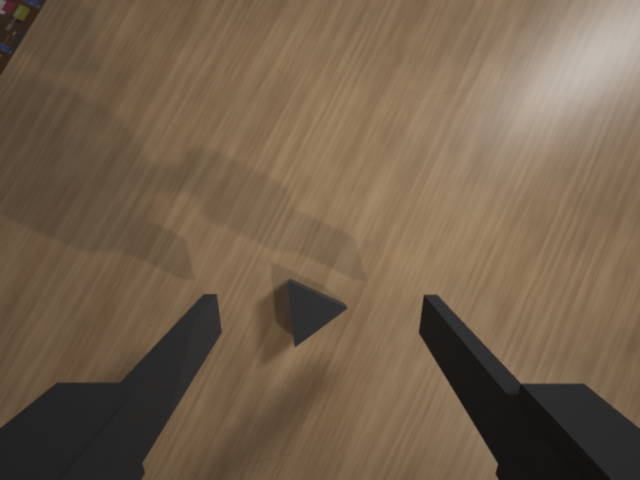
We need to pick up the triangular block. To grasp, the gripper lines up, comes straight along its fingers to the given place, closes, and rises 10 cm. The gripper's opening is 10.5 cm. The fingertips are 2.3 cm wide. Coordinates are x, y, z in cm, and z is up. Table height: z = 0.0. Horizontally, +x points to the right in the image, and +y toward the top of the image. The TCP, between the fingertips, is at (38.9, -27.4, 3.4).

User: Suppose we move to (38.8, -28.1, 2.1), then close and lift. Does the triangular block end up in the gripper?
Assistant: No
